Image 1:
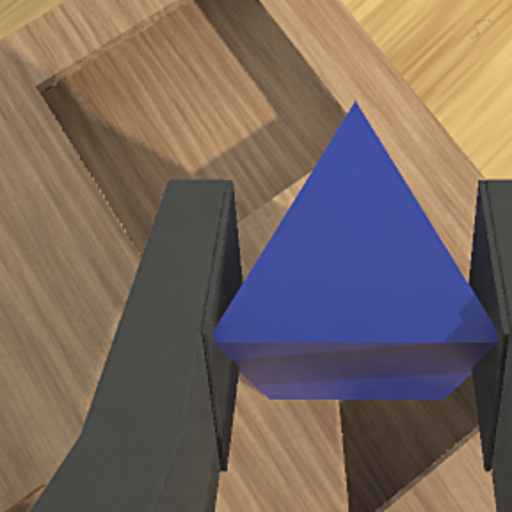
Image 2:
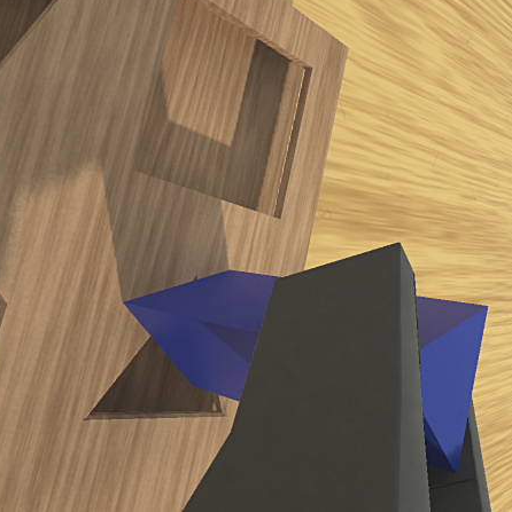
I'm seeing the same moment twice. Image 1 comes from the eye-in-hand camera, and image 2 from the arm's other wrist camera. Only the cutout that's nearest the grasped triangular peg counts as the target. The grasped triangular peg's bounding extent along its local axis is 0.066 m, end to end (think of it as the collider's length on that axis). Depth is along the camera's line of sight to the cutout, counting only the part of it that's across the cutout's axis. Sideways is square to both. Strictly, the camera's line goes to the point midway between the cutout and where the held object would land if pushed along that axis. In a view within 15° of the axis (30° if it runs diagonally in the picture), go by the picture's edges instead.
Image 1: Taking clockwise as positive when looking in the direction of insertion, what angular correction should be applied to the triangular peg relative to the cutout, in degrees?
-36°

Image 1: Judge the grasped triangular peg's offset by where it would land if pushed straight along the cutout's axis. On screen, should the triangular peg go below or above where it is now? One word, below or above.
below

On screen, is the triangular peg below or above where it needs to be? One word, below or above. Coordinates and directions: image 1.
above

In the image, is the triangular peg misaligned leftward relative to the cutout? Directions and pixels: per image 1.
Yes

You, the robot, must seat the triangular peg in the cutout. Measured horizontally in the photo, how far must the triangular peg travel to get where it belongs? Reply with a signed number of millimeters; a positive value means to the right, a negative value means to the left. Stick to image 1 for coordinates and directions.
+6.7 mm
